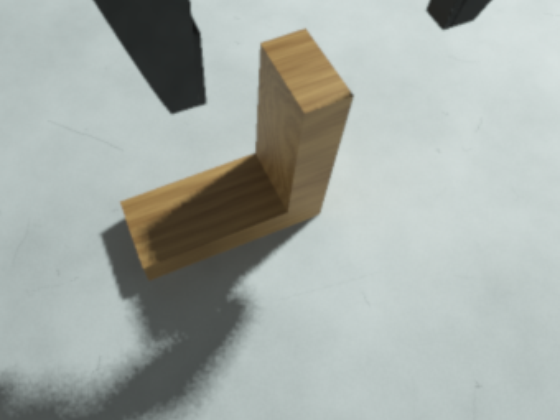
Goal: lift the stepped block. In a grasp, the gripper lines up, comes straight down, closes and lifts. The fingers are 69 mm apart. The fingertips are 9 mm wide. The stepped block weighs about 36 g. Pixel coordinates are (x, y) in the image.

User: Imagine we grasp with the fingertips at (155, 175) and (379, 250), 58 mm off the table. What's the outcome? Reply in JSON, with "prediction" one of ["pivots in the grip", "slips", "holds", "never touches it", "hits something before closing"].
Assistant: {"prediction": "never touches it"}
